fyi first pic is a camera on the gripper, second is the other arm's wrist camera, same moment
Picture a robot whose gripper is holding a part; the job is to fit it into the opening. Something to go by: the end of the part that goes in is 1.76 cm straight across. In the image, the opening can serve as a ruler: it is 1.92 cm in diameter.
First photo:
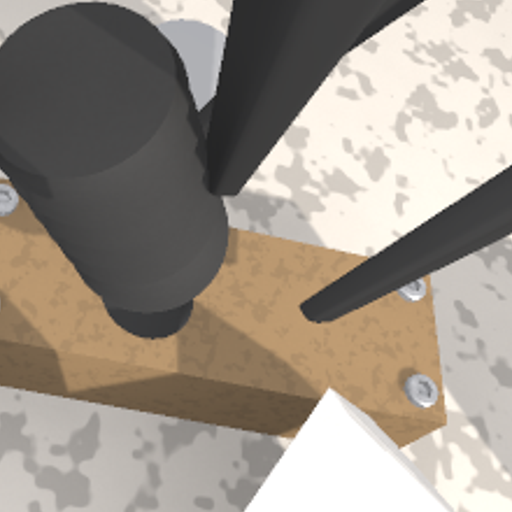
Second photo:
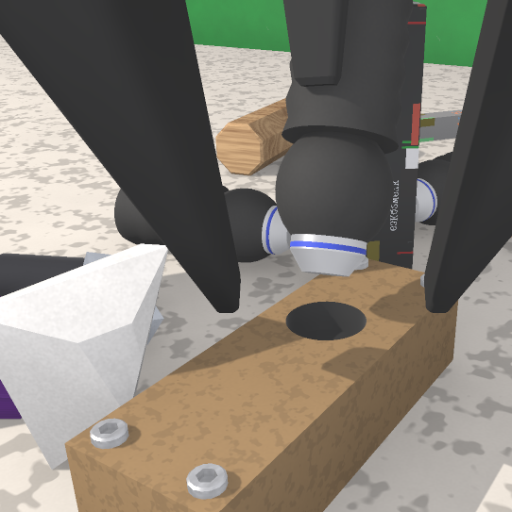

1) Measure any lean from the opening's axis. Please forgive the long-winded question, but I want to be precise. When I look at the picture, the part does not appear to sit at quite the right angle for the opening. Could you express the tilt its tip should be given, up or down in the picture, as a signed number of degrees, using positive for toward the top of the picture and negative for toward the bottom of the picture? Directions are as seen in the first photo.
-6°
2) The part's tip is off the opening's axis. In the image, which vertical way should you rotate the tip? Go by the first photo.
Down
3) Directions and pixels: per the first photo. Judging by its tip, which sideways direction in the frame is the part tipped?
Right
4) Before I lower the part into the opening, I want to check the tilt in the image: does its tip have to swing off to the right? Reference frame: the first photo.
No
